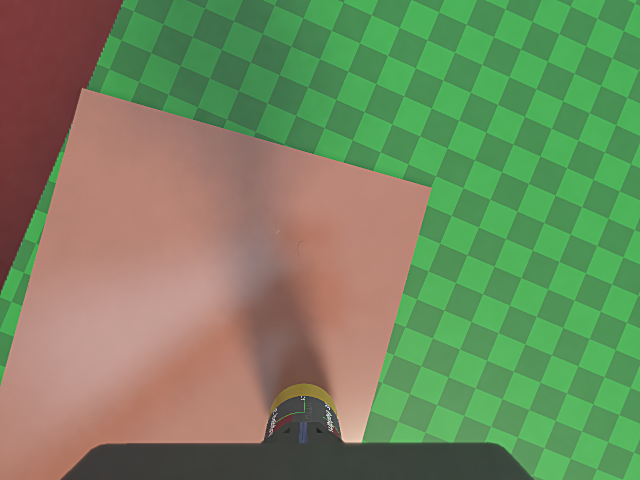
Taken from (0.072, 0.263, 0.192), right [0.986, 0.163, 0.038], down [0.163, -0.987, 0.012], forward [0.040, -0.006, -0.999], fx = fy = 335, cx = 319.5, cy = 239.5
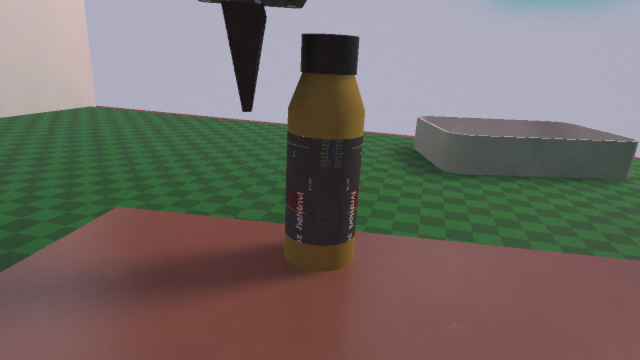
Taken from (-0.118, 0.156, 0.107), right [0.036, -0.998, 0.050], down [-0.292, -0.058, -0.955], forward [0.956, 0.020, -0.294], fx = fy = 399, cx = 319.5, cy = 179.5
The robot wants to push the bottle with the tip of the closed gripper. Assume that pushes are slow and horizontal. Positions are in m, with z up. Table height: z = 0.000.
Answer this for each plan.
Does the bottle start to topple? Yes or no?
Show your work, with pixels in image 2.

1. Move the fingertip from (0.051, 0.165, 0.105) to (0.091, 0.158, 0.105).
Center of mass: (323, 164)
Path: (312, 61) to (331, 61)
The push is 0.105 m up, and the edge of the base is 0.020 m past the center of mass.
Tipping takes table friction over about 0.2, and most tables have more.
Answer: Yes
